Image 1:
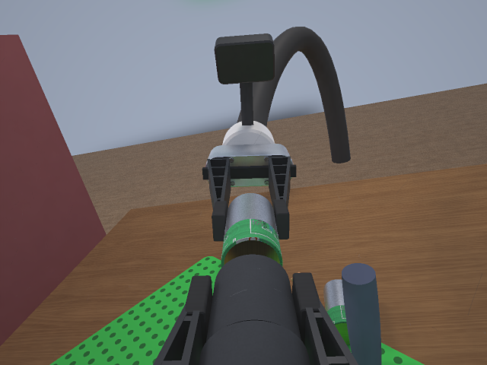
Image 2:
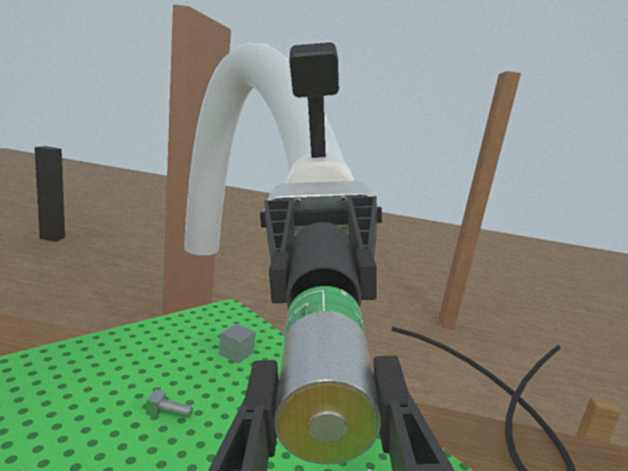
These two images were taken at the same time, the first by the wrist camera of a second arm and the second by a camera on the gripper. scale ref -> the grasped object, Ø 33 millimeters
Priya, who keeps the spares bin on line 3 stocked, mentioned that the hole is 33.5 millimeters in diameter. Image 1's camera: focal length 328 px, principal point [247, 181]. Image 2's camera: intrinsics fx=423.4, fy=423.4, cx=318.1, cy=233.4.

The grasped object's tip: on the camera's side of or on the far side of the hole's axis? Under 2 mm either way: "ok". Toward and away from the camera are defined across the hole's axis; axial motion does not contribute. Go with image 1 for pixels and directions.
ok

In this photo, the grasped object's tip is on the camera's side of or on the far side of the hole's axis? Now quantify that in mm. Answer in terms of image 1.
0.0 mm
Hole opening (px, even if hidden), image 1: [252, 286]
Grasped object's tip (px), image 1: [251, 264]
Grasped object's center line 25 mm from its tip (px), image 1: [251, 240]
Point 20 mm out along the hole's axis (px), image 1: [251, 262]
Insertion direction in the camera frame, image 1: [0.00, 0.34, -0.94]
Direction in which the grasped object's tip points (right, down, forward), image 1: [0.00, 0.34, -0.94]
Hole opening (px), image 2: [323, 300]
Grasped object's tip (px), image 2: [324, 319]
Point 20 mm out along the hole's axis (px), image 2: [324, 322]
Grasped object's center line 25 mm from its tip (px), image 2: [325, 353]
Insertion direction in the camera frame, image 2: [0.00, -0.34, 0.94]
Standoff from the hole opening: 17.7 mm
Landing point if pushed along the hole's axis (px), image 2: [323, 300]
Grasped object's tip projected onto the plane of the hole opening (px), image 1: [252, 286]
